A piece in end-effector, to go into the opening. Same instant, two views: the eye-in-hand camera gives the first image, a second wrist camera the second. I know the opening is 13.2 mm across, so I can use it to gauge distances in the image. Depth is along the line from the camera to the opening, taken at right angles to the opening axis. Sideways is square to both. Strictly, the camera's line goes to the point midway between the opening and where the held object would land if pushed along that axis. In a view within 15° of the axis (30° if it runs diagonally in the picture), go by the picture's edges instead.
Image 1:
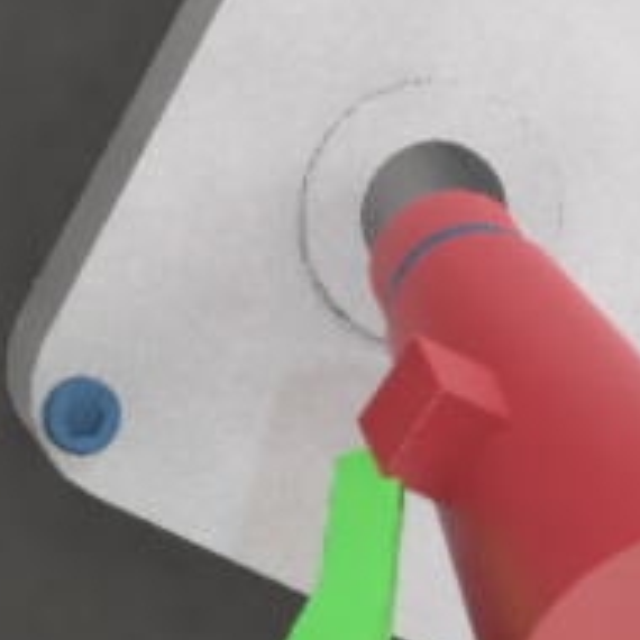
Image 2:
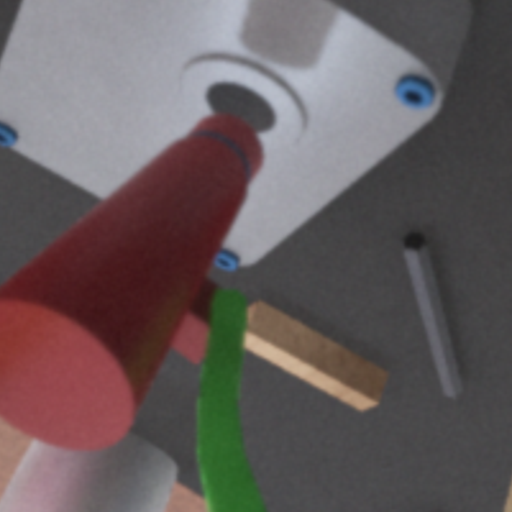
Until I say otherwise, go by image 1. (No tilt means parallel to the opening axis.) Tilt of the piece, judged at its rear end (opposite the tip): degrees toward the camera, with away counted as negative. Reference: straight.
-7°
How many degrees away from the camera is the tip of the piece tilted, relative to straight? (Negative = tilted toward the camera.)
-7°
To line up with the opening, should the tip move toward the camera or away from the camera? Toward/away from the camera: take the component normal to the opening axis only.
away
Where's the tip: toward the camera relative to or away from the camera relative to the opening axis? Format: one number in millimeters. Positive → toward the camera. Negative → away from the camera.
1.3
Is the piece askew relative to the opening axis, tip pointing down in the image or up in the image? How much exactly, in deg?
up, 21 deg
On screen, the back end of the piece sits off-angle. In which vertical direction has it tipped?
Down
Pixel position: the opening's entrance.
x=435, y=216
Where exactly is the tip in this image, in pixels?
x=444, y=258
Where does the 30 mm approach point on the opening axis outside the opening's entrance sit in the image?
x=547, y=245
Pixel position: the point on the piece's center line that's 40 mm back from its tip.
x=598, y=527
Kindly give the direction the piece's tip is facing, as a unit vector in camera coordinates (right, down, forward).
[-0.29, -0.41, 0.86]
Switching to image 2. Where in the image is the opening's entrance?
x=240, y=107
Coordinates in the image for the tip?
x=228, y=146
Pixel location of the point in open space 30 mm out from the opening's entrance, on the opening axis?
x=169, y=249
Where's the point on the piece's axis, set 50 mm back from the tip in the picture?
x=76, y=338
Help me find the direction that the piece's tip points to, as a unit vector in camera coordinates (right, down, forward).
[0.29, -0.54, 0.79]
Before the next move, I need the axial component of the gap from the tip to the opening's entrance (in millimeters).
10.2 mm
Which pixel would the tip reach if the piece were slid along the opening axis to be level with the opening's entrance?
x=251, y=101
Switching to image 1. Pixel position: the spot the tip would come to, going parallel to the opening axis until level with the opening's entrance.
x=410, y=248
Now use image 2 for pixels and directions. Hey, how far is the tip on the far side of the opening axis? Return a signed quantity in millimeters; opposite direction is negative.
-3.2
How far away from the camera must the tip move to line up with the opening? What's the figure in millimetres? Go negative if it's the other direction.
3.2
